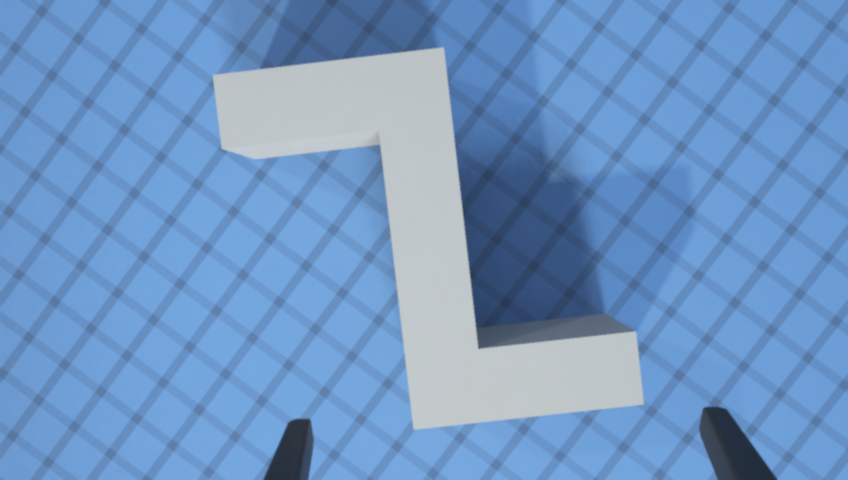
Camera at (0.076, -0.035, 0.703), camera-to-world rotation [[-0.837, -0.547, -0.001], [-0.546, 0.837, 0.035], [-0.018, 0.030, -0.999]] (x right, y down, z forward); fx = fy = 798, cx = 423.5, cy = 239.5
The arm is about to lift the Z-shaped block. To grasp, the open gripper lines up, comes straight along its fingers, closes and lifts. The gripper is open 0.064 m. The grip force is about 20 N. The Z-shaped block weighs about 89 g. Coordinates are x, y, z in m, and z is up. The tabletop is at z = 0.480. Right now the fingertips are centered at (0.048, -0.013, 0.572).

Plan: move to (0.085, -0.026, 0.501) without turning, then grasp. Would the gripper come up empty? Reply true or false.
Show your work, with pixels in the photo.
Open fingertips: (264, 230) and (517, 222)
Their height above the table: 0.021 m
Way in: clear.
The fingers overlap it by 0.017 m from their tips.
Width at the pads: 0.017 m
Once gripped, the pads press on it head-on.
Weight: about 89 g
Center of mass: (429, 237)
The pads can hold that.
Answer: false

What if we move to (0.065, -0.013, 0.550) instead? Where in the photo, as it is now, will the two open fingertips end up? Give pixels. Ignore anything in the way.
(257, 350) and (587, 340)

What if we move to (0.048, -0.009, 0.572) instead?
(300, 448) and (687, 438)
